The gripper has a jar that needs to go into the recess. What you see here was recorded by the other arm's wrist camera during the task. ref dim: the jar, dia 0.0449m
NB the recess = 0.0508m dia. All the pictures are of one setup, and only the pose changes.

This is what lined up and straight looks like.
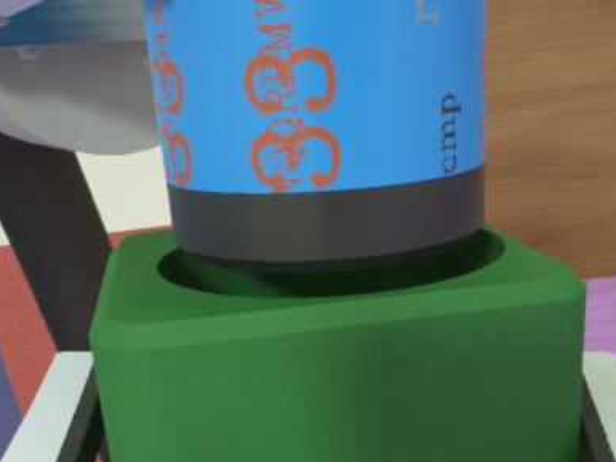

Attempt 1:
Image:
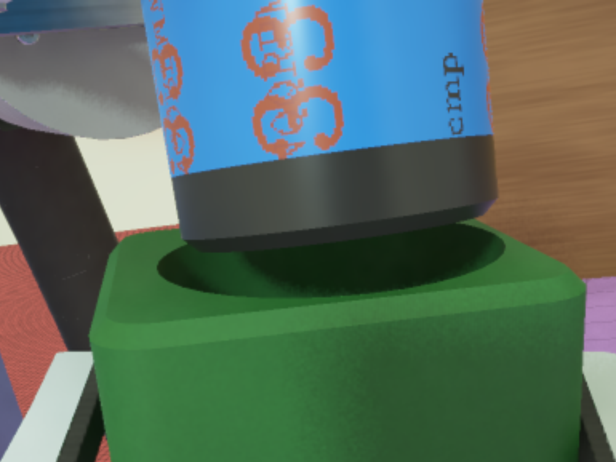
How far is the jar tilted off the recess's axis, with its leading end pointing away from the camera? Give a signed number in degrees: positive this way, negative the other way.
-8

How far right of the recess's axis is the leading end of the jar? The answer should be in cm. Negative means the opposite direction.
0.2
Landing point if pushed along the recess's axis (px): [342, 253]

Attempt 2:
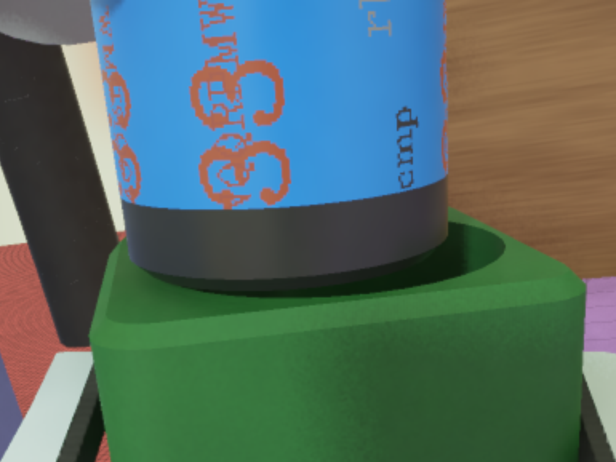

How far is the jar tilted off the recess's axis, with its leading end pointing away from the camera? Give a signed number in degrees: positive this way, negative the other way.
0

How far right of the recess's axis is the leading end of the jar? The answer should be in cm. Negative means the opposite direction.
-0.6
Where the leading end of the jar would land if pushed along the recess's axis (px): [290, 258]

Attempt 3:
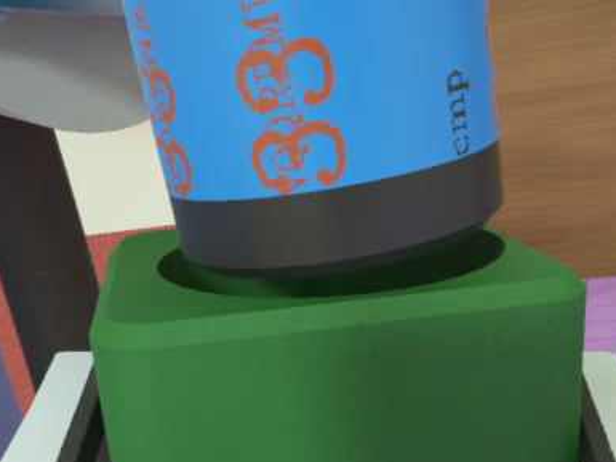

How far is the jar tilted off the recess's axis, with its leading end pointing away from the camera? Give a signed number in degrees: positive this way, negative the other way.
1

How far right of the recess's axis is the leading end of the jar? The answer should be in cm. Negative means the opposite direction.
0.2
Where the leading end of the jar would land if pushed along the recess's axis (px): [344, 257]

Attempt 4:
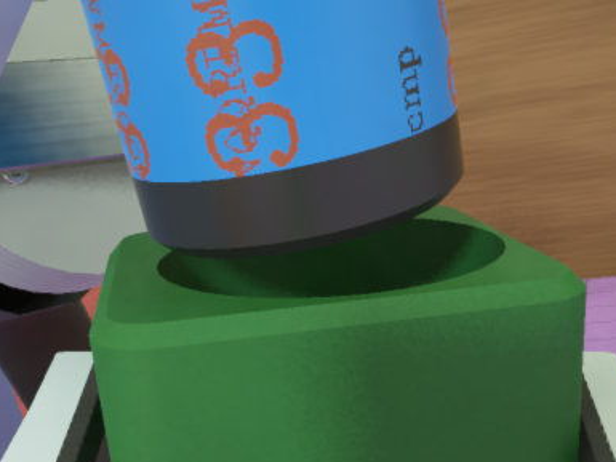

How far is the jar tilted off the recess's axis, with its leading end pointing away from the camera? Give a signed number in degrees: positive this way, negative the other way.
4

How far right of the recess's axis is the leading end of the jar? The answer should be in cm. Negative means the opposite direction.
-0.3
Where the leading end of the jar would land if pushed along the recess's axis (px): [310, 255]

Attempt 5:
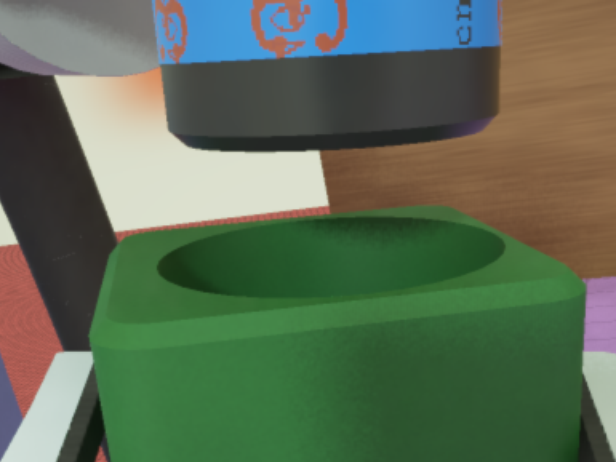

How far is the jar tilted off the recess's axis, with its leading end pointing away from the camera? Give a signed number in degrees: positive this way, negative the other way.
0

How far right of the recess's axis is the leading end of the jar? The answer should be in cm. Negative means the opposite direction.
0.1
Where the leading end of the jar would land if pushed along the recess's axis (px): [340, 252]

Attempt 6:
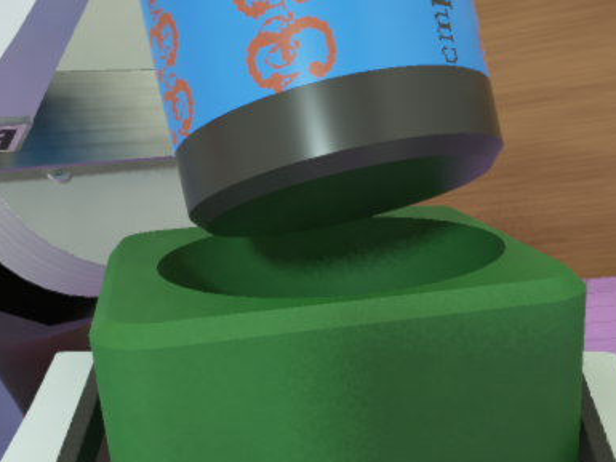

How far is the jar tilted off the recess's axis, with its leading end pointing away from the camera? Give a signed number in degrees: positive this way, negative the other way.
-19

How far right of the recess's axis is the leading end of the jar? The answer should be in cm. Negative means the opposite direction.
0.3
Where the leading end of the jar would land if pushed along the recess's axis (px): [351, 252]
